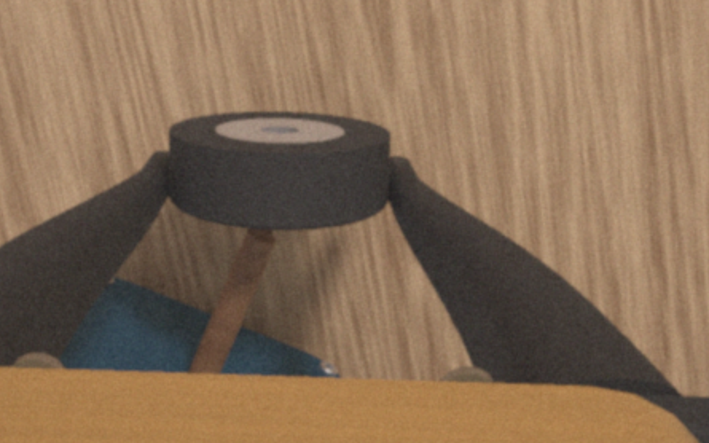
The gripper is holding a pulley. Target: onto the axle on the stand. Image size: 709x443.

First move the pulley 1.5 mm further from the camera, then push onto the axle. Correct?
Not yet. Tilt the pulley's tail end 21° to the right and 4° nearer to the camera, pivoting on its leading end. Then make that move, and guide it straight on.
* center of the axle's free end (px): [264, 229]
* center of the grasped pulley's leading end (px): [278, 199]
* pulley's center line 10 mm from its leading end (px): [279, 150]
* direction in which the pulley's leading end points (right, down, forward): [-0.02, 0.99, 0.17]
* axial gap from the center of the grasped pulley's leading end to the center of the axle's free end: 7.7 mm
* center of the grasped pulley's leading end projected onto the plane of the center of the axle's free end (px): [264, 232]
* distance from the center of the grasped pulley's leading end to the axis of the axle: 1.5 mm
